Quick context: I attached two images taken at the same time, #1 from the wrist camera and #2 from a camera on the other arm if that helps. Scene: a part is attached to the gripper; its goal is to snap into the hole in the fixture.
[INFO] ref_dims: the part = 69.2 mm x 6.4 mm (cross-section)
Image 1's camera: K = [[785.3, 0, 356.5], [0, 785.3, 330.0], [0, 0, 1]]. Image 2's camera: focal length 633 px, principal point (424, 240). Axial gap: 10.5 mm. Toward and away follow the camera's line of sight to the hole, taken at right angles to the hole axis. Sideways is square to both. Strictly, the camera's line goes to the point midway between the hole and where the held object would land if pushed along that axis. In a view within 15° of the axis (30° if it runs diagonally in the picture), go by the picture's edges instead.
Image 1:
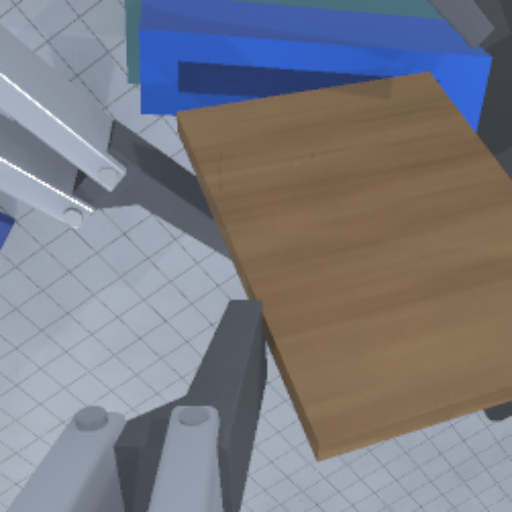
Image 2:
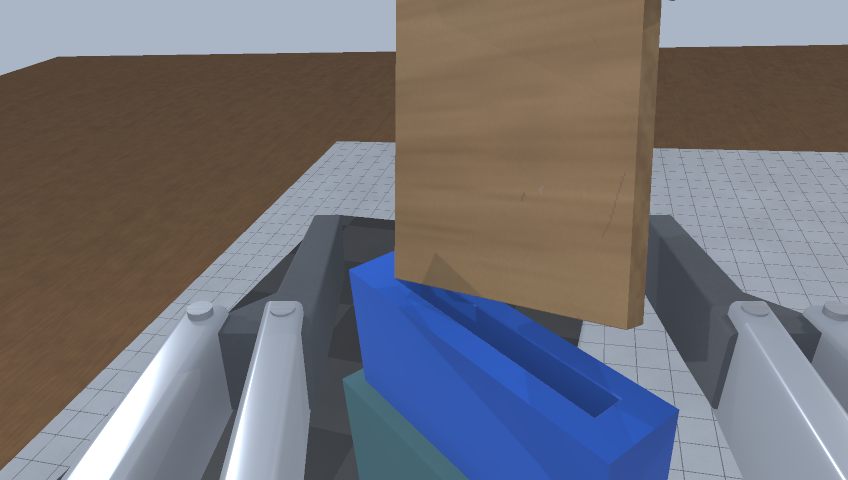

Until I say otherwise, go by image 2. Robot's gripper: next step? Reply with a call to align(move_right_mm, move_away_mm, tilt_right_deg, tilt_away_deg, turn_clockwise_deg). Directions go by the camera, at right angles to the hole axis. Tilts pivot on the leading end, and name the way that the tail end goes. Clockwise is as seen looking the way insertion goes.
align(-2.1, 1.5, -2, -22, 7)
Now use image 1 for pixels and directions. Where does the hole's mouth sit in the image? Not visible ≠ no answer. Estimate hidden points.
(312, 86)
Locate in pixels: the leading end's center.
(308, 100)
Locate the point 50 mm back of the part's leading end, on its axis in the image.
(386, 232)
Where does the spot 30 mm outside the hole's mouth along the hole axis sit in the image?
(330, 125)
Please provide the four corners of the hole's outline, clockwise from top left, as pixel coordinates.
(178, 61), (439, 80), (434, 108), (178, 92)
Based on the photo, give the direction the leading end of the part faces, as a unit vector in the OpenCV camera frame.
[-0.38, -0.75, 0.54]
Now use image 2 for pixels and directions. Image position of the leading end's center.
(499, 298)
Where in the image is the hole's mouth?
(491, 329)
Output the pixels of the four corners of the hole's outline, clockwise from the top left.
(396, 279), (419, 269), (620, 398), (594, 416)
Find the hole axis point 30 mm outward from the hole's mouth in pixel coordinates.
(489, 221)
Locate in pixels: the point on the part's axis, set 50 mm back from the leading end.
(505, 80)
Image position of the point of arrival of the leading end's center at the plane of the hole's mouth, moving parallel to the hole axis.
(500, 333)
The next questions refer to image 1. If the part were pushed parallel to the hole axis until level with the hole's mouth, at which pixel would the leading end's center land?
(303, 87)
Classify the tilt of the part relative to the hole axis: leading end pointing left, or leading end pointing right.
left
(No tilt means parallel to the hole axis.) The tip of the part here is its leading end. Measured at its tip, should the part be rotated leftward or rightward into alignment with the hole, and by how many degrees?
Rightward, 5°
